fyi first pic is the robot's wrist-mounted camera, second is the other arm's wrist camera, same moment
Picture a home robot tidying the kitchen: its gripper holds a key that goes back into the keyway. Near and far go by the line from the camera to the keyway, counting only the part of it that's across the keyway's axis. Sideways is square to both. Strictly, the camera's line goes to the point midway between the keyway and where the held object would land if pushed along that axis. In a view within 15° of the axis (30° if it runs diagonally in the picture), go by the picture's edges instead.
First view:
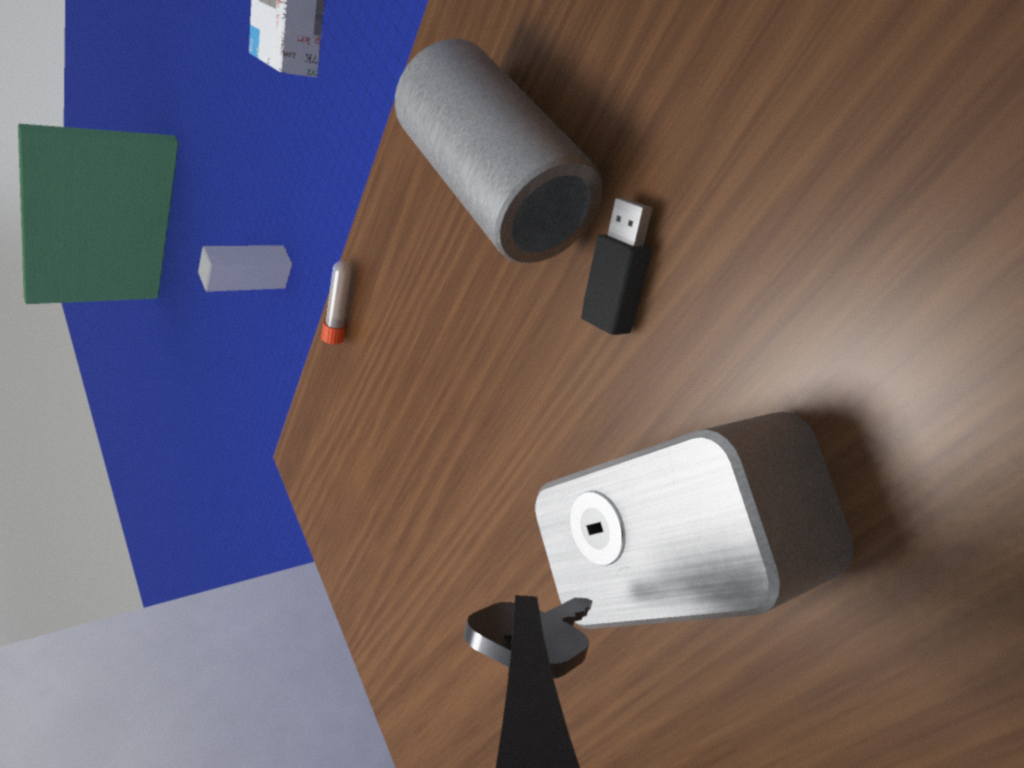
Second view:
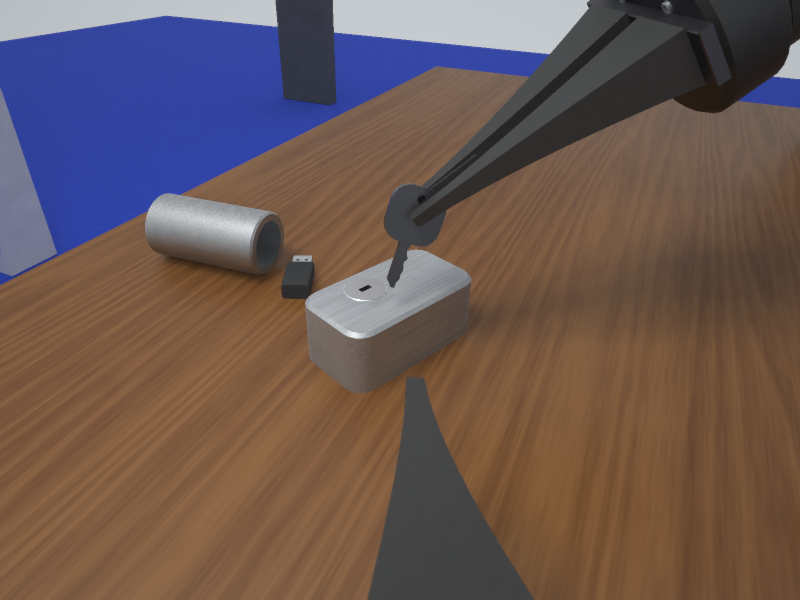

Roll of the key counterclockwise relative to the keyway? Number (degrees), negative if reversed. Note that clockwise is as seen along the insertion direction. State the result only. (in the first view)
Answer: -34

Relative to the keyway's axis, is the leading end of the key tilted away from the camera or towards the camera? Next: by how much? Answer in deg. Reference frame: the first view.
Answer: Away, 24°
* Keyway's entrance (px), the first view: (594, 528)
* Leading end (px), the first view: (588, 603)
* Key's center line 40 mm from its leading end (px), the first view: (516, 643)
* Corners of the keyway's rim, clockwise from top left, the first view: (586, 525), (600, 521), (604, 532), (589, 535)
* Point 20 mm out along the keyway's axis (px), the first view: (541, 545)
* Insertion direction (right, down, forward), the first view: [0.79, -0.12, 0.60]
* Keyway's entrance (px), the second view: (365, 288)
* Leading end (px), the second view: (391, 286)
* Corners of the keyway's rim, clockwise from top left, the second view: (357, 289), (368, 284), (372, 287), (362, 292)
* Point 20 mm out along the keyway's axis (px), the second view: (364, 252)
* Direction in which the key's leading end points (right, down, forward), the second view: [-0.31, 0.92, 0.25]
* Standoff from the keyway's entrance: 9.9 mm
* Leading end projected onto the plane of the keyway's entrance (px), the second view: (391, 304)
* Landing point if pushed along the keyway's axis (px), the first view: (614, 593)
